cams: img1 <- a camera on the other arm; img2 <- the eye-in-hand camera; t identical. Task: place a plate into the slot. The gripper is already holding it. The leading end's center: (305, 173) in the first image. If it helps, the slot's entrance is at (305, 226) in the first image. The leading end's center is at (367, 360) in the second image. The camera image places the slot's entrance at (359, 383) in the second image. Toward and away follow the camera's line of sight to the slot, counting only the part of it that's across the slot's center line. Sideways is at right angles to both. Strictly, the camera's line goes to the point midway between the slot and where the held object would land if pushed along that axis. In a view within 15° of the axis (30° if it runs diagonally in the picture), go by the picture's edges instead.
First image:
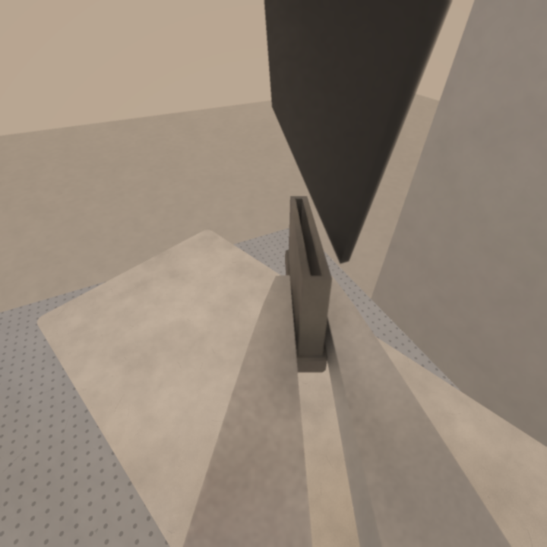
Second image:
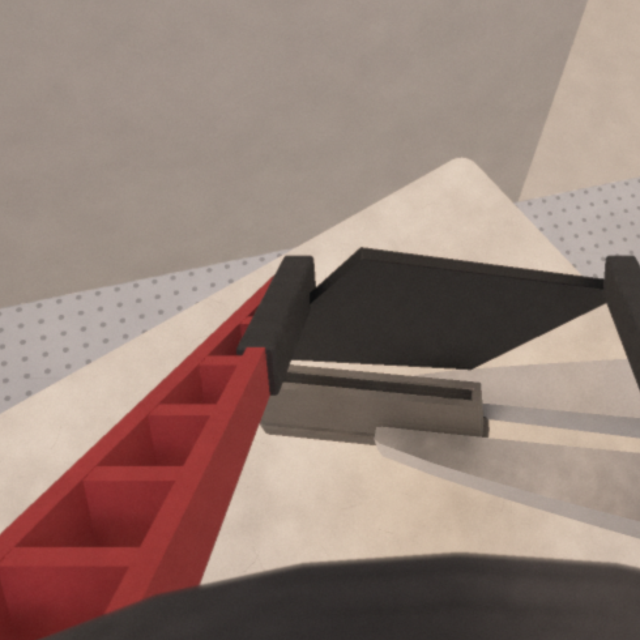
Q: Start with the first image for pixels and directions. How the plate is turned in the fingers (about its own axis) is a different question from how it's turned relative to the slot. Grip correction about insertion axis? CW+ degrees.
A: +6°

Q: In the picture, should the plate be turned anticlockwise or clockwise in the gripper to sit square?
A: clockwise

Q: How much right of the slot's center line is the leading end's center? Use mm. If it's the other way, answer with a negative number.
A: -1

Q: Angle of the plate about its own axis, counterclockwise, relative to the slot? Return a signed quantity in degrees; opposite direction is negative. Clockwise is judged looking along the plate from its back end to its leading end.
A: +15

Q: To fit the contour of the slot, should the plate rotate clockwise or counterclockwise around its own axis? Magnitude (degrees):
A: 15° clockwise

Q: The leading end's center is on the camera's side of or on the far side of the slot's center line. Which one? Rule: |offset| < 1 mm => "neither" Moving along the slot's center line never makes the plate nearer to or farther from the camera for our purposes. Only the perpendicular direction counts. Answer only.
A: camera's side

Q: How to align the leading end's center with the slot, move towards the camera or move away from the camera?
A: away

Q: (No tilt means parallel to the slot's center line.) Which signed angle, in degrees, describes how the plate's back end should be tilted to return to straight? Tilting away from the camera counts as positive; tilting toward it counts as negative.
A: +34°

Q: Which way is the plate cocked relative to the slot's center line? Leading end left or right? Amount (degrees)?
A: 0°
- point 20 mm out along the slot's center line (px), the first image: (309, 161)
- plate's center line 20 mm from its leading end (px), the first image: (308, 108)
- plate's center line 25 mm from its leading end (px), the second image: (415, 329)
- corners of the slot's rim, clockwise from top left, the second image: (252, 368), (472, 389), (470, 399), (249, 377)
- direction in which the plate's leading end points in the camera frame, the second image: [-0.50, 0.33, 0.80]
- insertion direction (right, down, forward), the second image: [0.05, 0.52, 0.85]
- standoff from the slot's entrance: 18 mm
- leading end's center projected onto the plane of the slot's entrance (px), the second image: (377, 390)
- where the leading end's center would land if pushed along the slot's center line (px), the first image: (301, 232)

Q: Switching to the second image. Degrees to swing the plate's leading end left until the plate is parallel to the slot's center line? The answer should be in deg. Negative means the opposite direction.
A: -28

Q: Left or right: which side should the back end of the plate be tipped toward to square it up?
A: Left

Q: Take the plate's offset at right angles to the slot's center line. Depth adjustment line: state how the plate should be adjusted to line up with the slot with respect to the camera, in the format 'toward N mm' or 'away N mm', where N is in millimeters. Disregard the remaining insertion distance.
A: away 4 mm

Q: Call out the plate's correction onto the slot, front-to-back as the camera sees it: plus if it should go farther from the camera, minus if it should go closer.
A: +4 mm

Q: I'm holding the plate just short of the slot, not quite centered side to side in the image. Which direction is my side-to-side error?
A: Rightward.

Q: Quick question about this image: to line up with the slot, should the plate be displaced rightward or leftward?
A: It should be displaced leftward.
